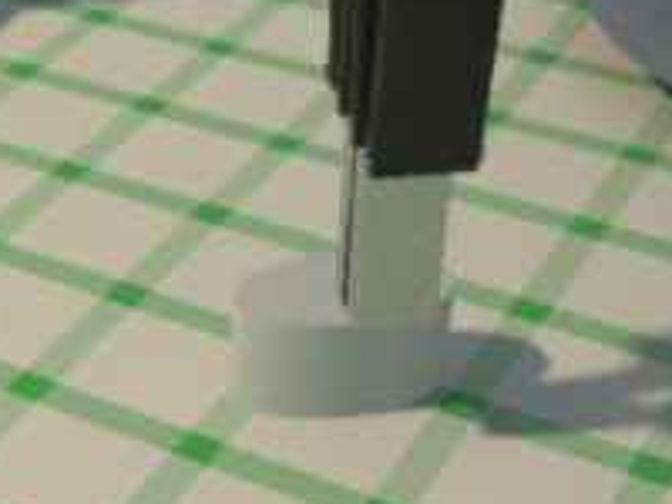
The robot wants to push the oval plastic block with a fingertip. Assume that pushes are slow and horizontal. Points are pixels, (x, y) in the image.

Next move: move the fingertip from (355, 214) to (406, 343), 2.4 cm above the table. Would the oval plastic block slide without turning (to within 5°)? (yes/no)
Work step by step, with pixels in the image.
In the image, it goes mostly down.
The center of mass is at (340, 334). Projected to the push's height, it's at (342, 312).
The push's line passes right of the center of mass.
Pushing down, right of the center of mass, turns it clockwise.
Answer: no
